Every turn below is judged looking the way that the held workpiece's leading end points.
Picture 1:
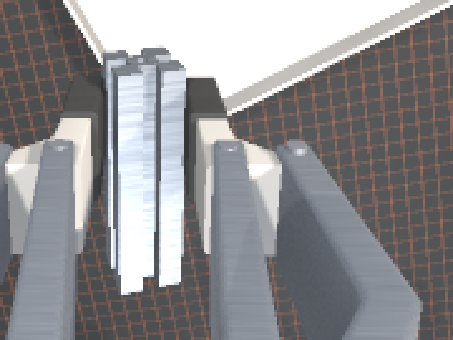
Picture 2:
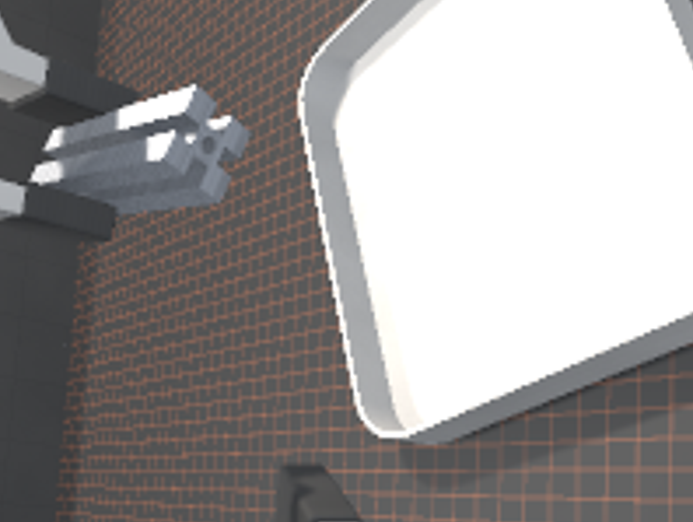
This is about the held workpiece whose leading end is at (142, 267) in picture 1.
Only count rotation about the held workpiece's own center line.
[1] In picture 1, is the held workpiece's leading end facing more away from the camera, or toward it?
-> Away
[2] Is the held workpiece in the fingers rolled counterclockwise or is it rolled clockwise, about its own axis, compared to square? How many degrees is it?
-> 17° counterclockwise
